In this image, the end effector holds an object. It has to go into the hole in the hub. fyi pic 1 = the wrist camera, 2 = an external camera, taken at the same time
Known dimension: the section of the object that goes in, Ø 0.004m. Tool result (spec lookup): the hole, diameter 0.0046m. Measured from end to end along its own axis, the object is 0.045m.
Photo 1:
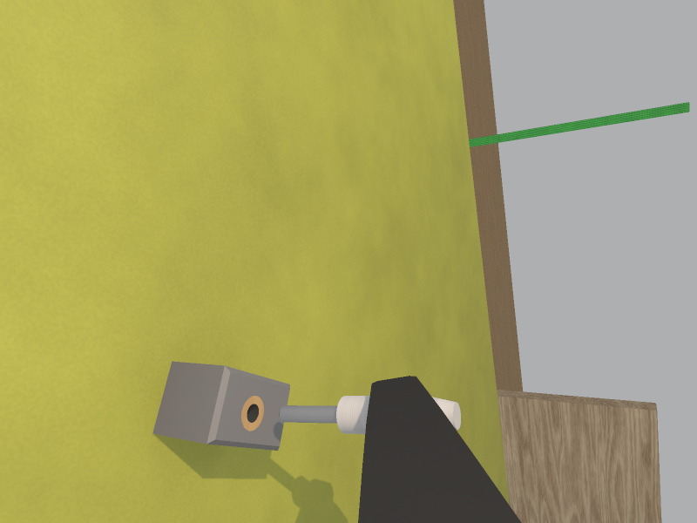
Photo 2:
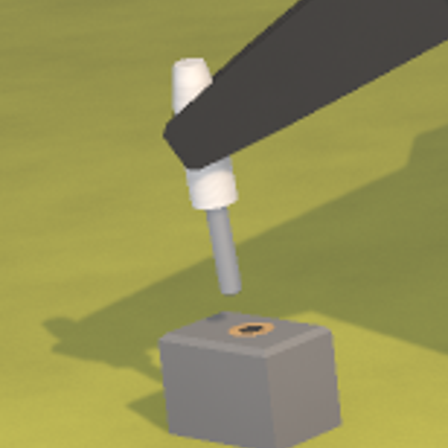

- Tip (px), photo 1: (282, 413)
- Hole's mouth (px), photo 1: (252, 413)
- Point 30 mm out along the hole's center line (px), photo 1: (357, 427)
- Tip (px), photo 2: (232, 292)
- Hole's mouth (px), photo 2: (251, 329)
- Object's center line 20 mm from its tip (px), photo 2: (212, 191)
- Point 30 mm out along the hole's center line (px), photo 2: (233, 172)
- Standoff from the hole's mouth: 7 mm
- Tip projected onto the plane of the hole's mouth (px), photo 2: (236, 328)
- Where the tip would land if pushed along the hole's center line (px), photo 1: (261, 410)

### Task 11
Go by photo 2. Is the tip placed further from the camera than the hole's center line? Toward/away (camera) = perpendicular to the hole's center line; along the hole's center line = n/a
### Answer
Yes

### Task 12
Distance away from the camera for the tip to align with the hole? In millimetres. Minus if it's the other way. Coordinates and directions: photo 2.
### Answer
-1

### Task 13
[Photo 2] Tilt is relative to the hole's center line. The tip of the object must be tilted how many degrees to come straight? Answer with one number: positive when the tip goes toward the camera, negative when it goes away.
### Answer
+4°

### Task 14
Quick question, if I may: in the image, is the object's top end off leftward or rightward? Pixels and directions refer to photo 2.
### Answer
It is off 4° leftward.
